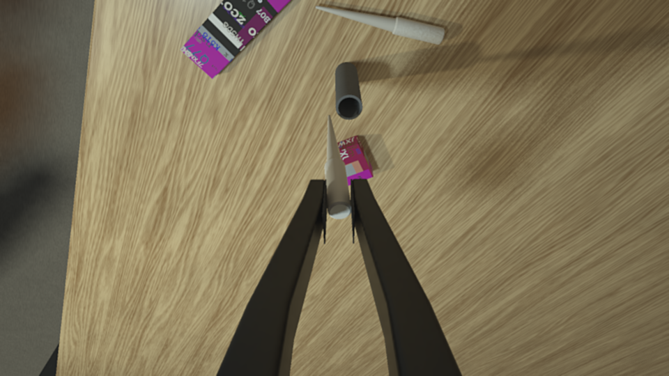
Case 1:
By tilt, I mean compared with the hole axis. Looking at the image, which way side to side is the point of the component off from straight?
Left

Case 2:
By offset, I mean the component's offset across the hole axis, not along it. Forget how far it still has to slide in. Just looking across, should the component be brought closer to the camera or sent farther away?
closer

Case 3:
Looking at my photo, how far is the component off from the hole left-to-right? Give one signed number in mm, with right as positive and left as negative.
-13.0 mm
